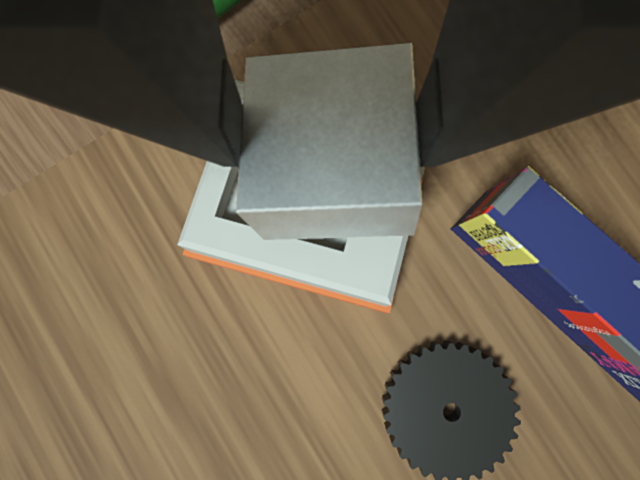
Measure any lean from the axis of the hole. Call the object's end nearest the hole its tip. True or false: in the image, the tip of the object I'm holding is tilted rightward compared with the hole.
True

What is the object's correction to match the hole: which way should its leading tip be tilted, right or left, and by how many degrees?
Left, 7 degrees

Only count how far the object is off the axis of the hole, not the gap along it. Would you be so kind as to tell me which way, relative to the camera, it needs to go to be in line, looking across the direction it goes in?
Away from the camera

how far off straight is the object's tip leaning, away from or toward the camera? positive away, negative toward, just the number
-5°

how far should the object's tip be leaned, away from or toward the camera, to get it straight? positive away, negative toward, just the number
+5°

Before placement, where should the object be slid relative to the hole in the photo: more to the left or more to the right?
It should be slid more to the left.

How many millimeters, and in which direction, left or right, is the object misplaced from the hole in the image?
11.9 mm, right

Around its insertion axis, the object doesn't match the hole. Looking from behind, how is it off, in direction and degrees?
Counter-clockwise by 16°

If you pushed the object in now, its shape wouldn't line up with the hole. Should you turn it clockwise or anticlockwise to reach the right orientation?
Turn it clockwise.

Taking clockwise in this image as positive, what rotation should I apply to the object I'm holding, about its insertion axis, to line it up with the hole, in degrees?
+16°
